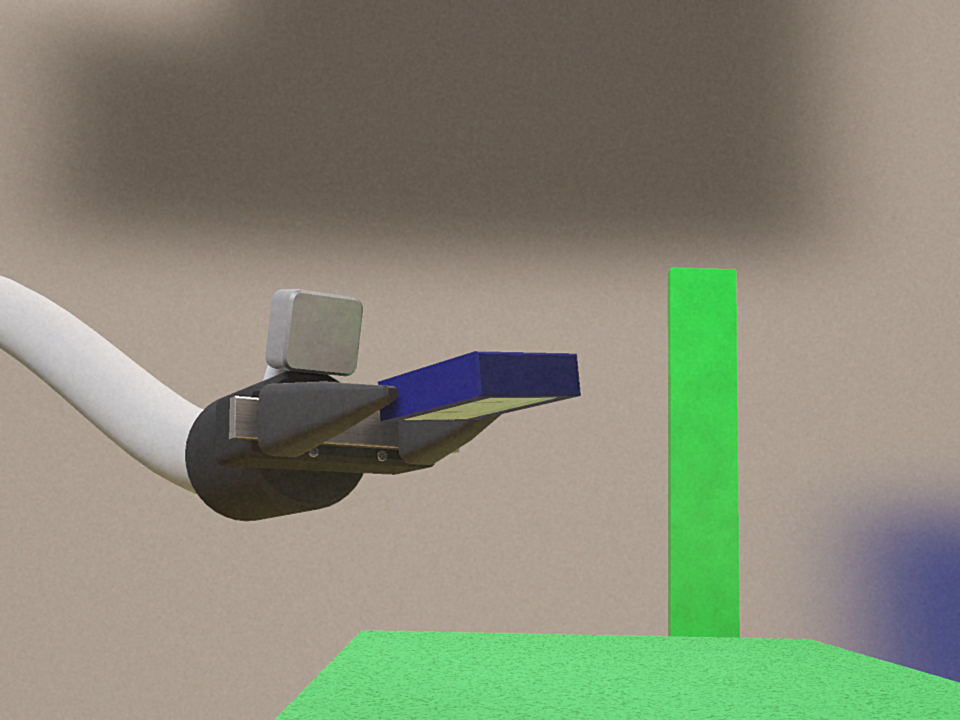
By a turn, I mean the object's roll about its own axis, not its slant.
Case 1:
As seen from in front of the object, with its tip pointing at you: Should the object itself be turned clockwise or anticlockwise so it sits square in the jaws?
Clockwise
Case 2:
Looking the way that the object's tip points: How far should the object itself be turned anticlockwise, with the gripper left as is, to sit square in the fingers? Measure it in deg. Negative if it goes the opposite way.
4.8
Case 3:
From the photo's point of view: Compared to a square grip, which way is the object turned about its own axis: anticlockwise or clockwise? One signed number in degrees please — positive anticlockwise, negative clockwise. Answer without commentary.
4.8
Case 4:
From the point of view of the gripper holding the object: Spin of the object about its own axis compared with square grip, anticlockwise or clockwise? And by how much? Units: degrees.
Clockwise, 4.8°
